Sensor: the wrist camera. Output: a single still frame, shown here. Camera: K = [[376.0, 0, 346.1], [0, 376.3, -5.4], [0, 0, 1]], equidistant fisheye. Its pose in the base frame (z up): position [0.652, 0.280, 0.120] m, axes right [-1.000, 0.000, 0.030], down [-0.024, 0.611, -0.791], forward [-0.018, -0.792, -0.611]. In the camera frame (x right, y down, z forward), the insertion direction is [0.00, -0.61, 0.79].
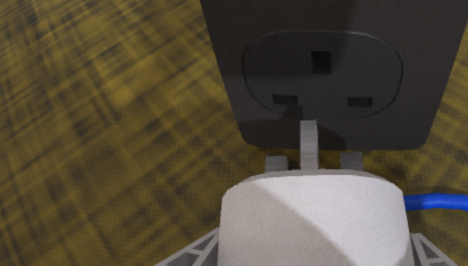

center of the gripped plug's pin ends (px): (311, 141)
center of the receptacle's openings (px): (321, 81)
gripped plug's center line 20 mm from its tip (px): (313, 207)
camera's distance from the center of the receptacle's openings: 10.4 cm
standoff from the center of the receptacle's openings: 12 mm
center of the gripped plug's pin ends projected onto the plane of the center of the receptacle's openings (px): (313, 106)

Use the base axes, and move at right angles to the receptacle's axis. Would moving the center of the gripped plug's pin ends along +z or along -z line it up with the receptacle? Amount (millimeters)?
12 mm +z

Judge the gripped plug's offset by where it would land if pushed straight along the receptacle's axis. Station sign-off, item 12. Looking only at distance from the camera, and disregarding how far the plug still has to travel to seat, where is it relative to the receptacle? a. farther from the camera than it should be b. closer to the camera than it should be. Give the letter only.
a

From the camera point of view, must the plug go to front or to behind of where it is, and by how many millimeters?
To front, 12 mm

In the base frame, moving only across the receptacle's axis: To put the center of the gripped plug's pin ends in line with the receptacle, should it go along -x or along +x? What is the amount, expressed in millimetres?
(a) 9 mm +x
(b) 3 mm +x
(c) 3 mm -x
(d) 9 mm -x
c

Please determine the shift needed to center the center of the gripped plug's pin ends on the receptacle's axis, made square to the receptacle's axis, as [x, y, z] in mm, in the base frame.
[-2.6, 0.0, 12.1]

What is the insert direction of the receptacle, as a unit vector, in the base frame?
[0.00, -1.00, 0.00]

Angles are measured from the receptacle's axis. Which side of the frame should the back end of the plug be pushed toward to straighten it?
Left

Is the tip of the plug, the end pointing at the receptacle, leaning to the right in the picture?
No

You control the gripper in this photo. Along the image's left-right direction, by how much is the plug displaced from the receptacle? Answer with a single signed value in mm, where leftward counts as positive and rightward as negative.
+2 mm

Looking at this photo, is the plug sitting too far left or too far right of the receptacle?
It's sitting too far left.

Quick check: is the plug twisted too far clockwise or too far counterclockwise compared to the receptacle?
counterclockwise

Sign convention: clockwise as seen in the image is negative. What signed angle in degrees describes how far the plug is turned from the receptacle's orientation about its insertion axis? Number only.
2
